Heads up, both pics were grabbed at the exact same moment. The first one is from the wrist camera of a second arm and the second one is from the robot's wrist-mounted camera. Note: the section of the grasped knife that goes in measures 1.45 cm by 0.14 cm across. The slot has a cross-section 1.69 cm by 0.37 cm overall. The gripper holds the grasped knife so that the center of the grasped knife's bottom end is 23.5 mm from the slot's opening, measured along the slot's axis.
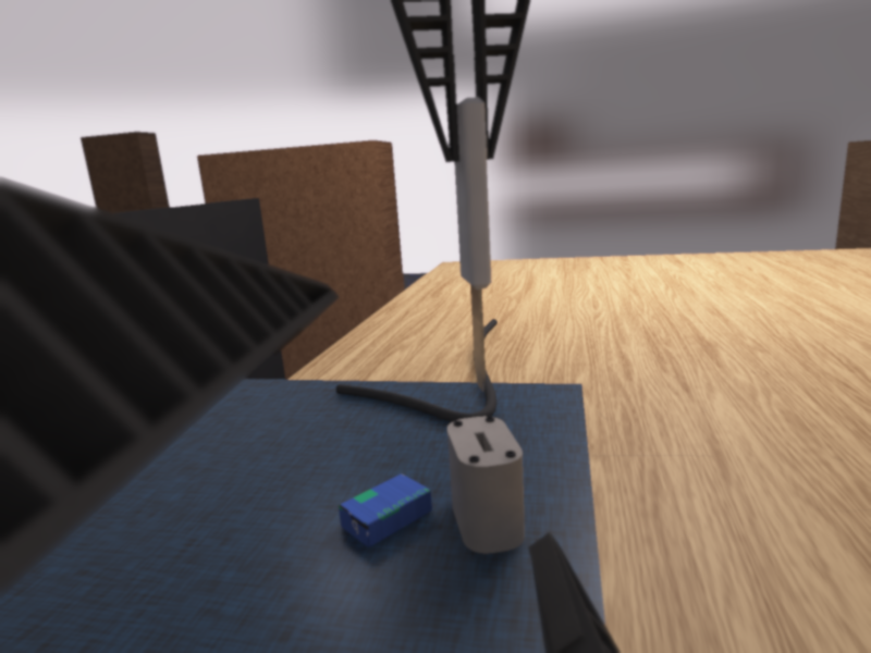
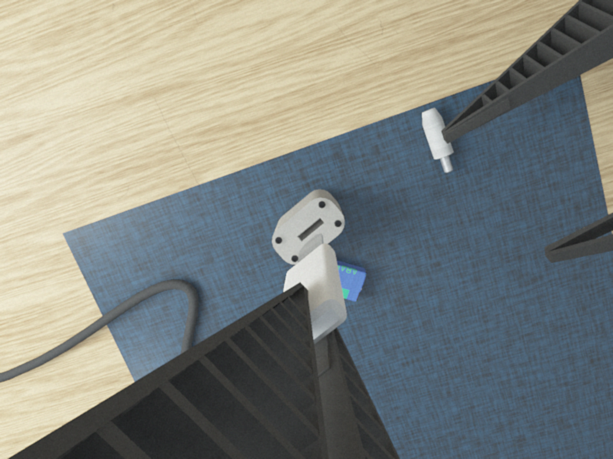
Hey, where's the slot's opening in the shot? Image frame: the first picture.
[483, 441]
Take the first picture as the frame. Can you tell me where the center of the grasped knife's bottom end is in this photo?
[480, 388]
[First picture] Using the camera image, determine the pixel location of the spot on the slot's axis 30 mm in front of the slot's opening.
[480, 372]
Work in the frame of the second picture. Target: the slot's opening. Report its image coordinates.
[311, 229]
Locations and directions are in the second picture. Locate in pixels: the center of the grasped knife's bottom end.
[311, 239]
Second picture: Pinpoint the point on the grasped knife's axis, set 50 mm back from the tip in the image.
[310, 269]
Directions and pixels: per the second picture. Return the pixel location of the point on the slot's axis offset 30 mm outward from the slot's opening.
[311, 242]
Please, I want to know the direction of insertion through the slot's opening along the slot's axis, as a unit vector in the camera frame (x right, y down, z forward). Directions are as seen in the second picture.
[0.01, -0.22, 0.98]
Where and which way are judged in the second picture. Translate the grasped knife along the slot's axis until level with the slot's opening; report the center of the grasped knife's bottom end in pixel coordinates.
[311, 229]
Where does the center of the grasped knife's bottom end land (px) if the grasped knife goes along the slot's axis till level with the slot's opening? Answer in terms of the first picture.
[483, 441]
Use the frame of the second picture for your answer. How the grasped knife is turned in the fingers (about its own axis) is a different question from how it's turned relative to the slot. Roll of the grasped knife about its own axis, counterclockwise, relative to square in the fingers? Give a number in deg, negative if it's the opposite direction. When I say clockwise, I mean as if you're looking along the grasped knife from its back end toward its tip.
0
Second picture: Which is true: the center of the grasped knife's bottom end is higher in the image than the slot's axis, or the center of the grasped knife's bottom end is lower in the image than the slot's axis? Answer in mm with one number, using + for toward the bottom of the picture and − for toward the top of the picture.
0
